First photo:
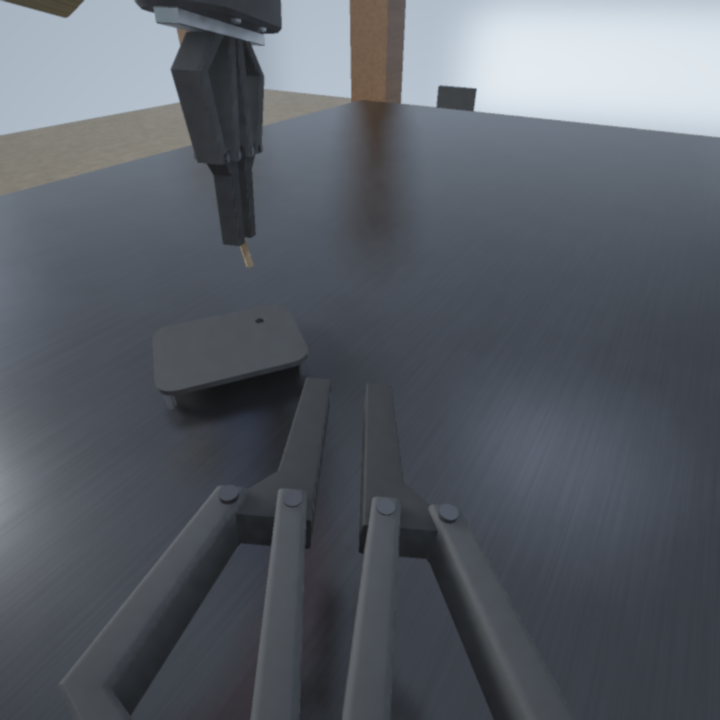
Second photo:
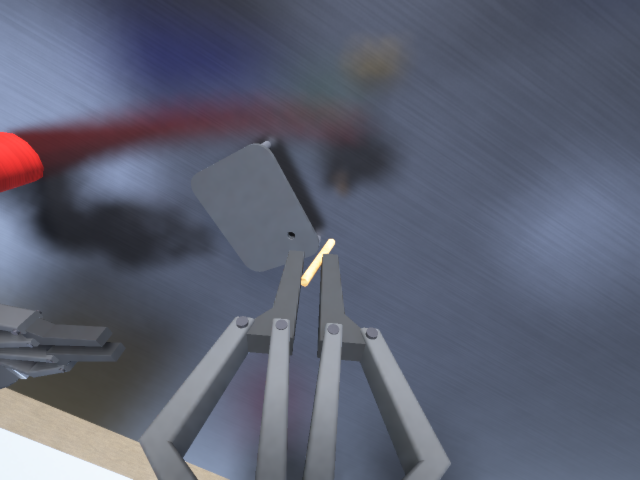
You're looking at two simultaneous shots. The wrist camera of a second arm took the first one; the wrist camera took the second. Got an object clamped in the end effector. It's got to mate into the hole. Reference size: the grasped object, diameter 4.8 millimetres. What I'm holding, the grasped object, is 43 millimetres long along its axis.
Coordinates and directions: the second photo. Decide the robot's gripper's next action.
Swing the object's back end 11° right, pivoting on its tip. Shift the object 27.5 mm left and 22.3 mm to the far side. Then slide it straight in.

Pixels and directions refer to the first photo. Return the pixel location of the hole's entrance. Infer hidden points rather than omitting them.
(259, 320)

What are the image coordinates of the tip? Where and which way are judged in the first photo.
(249, 265)

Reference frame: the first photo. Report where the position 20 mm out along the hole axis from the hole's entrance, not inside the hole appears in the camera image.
(255, 294)

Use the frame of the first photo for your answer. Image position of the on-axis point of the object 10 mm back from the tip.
(246, 253)

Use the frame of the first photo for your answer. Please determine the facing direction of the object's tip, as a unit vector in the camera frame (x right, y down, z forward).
[0.06, 0.63, 0.77]

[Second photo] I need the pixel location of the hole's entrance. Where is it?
(291, 235)

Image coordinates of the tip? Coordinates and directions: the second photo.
(331, 242)

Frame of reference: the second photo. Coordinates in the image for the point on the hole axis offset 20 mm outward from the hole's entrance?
(283, 250)

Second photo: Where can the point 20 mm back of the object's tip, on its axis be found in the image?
(320, 258)

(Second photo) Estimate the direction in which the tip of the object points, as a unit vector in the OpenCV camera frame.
[0.36, -0.46, 0.82]

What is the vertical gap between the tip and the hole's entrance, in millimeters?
23.8

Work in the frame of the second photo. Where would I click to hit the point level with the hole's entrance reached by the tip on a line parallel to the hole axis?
(335, 224)

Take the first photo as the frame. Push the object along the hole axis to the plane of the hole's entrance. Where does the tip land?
(255, 294)

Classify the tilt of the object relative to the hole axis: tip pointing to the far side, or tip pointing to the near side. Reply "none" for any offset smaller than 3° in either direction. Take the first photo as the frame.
far side

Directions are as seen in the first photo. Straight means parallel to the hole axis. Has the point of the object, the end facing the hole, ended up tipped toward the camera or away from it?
Away from it
